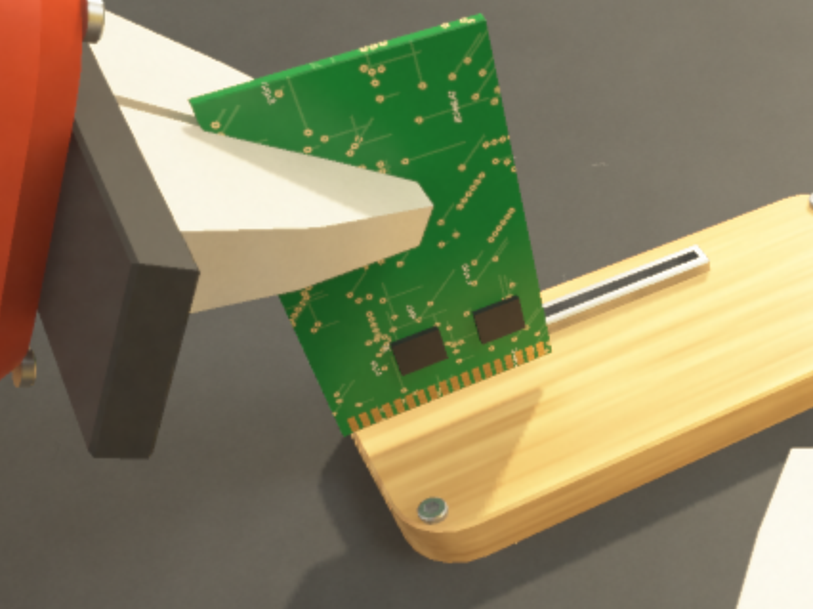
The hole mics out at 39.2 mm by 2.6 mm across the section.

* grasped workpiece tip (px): (449, 390)
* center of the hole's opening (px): (606, 288)
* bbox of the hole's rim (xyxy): [507, 249, 700, 330]
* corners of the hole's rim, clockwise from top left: (507, 321), (694, 249), (700, 257), (513, 330)
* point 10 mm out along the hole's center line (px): (600, 248)
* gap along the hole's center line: 1.3 mm
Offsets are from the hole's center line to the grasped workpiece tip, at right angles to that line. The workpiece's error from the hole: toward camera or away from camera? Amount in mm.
Toward camera, 19.2 mm.
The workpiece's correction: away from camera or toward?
Away from the camera.
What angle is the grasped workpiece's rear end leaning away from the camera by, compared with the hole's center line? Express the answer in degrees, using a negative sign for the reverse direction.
-3
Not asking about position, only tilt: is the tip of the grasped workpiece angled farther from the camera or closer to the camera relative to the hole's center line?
farther
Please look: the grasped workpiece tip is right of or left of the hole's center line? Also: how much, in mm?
31.4 mm left
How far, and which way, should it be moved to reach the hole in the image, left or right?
31.4 mm right
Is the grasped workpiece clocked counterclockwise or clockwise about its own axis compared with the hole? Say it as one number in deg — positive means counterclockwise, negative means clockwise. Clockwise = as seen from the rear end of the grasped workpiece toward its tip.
0
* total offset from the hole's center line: 36.8 mm
